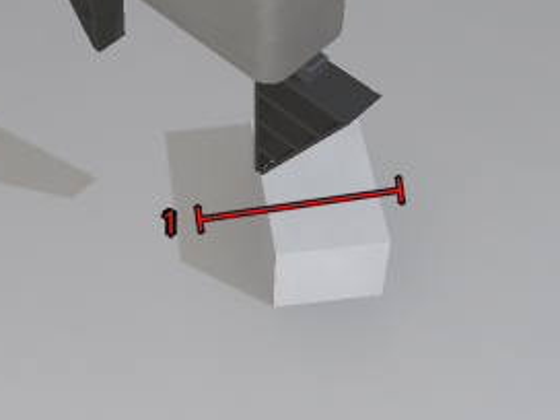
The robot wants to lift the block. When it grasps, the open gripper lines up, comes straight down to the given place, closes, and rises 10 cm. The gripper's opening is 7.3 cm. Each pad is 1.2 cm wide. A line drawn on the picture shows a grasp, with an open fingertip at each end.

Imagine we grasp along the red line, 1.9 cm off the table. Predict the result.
It's held firmly, and lifts cleanly.
